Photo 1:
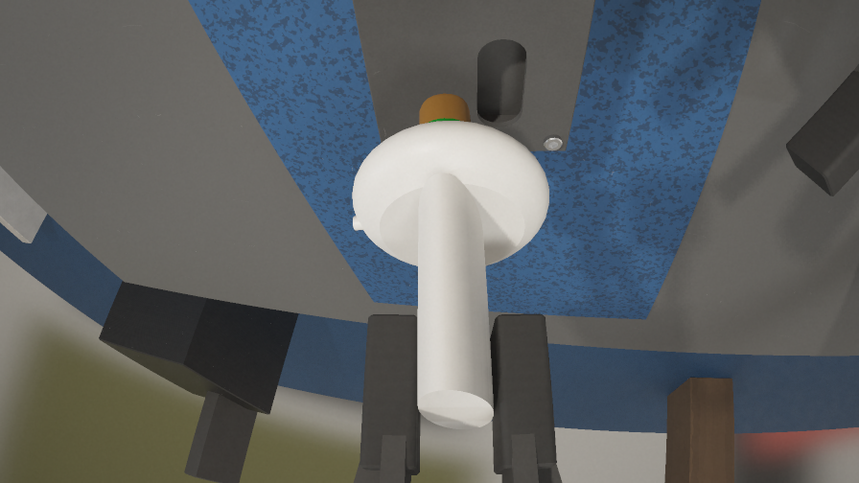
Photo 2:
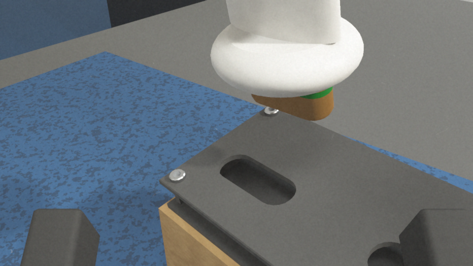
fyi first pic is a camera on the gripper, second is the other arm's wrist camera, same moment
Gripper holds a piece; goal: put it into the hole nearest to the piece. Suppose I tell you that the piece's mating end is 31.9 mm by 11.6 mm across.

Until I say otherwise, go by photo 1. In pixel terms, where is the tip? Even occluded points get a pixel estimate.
(449,138)
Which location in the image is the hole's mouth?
(501,86)
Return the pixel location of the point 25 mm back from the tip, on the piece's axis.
(452,222)
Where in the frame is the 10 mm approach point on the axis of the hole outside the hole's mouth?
(504,108)
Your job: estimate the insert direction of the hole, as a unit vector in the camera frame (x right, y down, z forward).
[0.00, -0.85, 0.53]
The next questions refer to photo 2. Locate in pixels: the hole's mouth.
(255,178)
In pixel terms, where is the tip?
(291,103)
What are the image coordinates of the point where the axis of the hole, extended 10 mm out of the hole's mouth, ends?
(252,157)
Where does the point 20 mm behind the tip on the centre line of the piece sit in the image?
(284,50)
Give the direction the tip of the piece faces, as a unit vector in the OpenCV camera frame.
[0.18, 0.79, 0.59]
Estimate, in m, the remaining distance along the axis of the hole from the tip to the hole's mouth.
0.0275 m
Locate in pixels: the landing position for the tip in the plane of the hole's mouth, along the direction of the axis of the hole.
(296,163)
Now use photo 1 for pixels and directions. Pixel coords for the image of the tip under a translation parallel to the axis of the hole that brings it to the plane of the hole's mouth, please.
(448,70)
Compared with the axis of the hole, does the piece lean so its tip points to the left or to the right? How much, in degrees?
0.8° left
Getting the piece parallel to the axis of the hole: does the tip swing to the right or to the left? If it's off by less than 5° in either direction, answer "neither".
neither
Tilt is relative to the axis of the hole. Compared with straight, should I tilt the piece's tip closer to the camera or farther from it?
Farther from the camera.
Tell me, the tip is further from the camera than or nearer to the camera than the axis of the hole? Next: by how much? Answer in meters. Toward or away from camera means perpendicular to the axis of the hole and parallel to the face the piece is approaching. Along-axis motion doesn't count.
0.0075 m nearer
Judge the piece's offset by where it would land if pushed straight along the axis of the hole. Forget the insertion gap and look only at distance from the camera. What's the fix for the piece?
Move it away from the camera.
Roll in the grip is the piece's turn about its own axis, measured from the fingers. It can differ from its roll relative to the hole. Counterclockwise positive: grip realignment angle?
-7.0°
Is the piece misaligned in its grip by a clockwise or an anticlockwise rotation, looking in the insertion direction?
Anticlockwise
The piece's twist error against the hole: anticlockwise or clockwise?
The twist error is anticlockwise.
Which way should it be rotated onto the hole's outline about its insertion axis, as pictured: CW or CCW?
CW
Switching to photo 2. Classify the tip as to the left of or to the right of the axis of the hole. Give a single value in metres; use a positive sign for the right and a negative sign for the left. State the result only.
0.0160
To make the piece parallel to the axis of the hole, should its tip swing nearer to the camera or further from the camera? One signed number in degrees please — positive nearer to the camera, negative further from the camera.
-0.6
